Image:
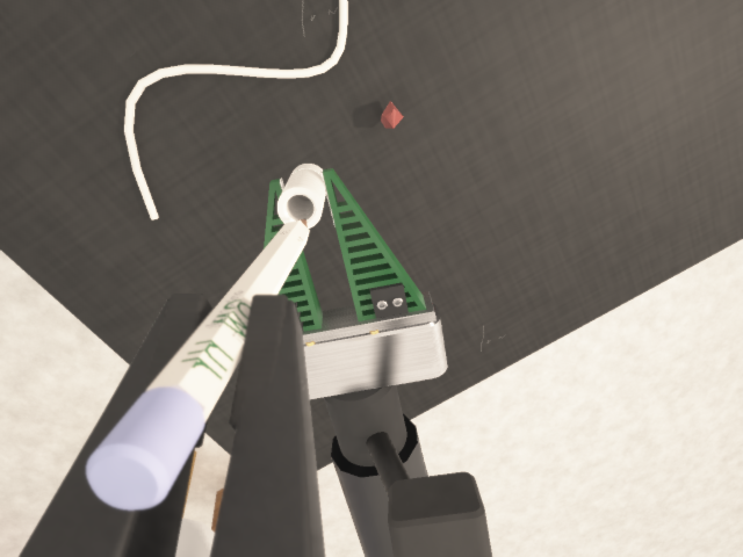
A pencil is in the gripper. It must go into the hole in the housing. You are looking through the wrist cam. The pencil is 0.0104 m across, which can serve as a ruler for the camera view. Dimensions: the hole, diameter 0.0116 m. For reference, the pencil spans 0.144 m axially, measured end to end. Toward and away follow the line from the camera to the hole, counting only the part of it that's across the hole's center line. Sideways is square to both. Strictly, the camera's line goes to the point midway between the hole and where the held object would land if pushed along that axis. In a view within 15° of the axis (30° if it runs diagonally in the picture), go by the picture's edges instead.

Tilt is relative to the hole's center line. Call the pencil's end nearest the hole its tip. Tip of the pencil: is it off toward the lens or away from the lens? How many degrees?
Away from the lens, 5°

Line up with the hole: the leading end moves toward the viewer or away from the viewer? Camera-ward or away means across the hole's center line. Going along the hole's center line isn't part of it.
toward

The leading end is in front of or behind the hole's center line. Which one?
behind

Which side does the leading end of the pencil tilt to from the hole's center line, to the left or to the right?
right

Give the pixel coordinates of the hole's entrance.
(299, 209)

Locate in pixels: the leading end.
(305, 219)

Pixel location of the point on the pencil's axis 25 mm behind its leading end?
(294, 235)

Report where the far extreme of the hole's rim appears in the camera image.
(295, 221)

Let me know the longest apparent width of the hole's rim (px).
29

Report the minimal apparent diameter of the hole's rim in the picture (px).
26

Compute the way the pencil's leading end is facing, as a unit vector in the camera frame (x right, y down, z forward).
[0.02, -0.34, 0.94]

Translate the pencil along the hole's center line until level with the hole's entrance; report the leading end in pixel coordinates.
(305, 217)

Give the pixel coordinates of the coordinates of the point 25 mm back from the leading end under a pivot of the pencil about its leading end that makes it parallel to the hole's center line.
(298, 243)
